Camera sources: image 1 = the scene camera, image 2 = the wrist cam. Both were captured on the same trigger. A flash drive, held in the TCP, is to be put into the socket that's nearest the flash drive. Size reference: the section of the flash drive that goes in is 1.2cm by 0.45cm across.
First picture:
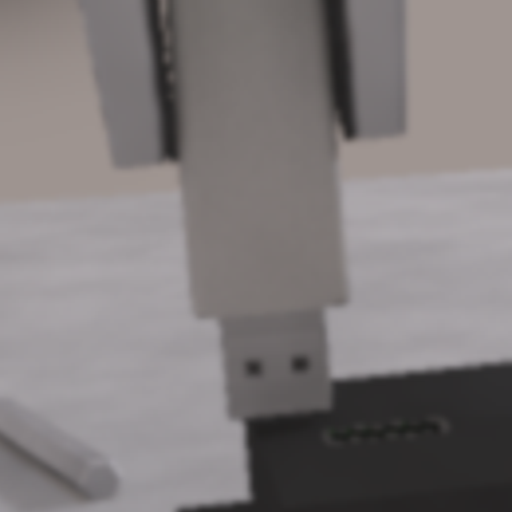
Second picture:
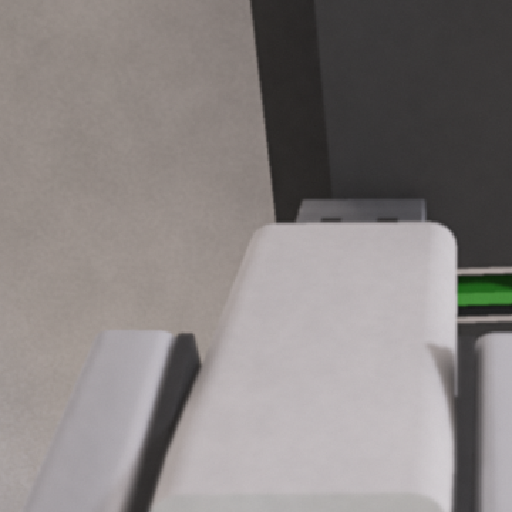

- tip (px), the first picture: x=280, y=413
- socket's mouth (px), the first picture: x=385, y=431
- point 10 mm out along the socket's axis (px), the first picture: x=378, y=343
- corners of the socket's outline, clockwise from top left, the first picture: x=326, y=432, x=438, y=420, x=444, y=430, x=331, y=442
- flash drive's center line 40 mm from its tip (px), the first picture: x=250, y=65
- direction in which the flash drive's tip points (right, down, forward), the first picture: [0.08, 1.00, 0.03]
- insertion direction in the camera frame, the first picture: [0.07, 0.99, 0.10]
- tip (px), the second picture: x=364, y=219
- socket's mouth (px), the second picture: x=477, y=295
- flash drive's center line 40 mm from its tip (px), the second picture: x=321, y=452
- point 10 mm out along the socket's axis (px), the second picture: x=478, y=349
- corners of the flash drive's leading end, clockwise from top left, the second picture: x=302, y=198, x=425, y=197, x=425, y=239, x=304, y=240
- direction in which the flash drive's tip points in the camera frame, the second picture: [-0.01, -0.38, 0.93]
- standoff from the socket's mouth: 1.2 mm
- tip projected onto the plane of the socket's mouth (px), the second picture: x=365, y=213
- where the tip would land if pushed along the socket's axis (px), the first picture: x=281, y=423

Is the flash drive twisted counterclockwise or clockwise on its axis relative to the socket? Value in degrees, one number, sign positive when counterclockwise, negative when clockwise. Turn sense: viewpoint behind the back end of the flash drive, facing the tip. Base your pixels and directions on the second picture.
-2

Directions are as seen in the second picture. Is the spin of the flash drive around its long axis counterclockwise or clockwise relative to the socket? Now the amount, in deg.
clockwise, 2°

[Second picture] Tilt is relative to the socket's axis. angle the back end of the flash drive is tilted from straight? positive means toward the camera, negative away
+4°

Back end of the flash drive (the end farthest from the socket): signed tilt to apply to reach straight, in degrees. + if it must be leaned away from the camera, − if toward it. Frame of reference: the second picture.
4°

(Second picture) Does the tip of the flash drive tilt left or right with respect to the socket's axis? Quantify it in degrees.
0°

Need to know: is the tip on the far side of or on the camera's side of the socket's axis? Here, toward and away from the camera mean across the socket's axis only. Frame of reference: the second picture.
camera's side

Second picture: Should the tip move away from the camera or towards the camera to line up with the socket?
away

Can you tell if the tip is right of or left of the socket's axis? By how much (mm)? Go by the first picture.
left, 11.6 mm
